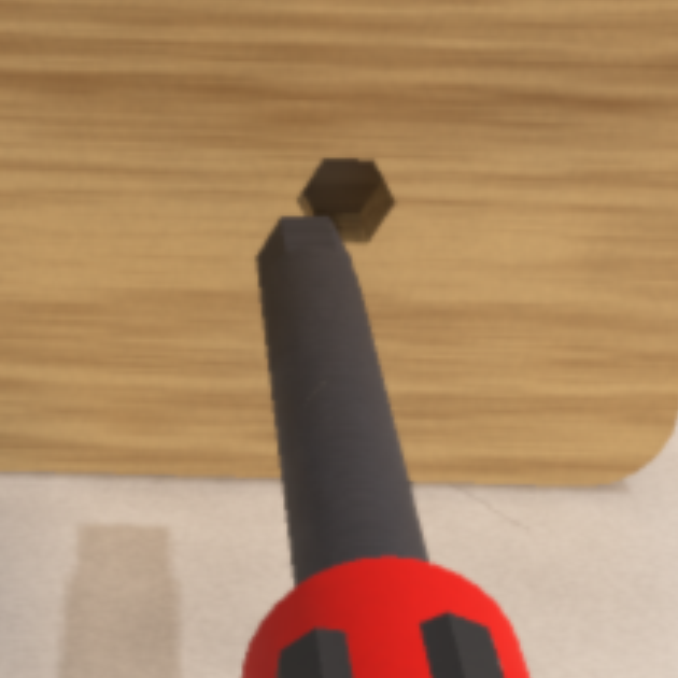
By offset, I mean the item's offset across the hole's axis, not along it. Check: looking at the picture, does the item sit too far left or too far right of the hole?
Too far left
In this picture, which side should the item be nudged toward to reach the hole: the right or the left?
It should be nudged toward the right.
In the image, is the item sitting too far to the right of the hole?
No
